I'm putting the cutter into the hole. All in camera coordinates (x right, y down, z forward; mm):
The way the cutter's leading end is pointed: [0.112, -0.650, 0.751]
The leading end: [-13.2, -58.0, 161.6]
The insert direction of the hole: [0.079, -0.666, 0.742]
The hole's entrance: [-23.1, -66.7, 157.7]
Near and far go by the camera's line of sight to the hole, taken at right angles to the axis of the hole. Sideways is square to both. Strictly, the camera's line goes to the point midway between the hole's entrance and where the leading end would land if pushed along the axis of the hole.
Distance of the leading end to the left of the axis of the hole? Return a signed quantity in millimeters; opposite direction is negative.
-13.2
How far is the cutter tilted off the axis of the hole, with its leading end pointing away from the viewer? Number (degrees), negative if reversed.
0
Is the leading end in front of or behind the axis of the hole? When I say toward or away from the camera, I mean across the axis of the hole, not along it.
behind
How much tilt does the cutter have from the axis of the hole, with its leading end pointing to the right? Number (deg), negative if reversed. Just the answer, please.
2
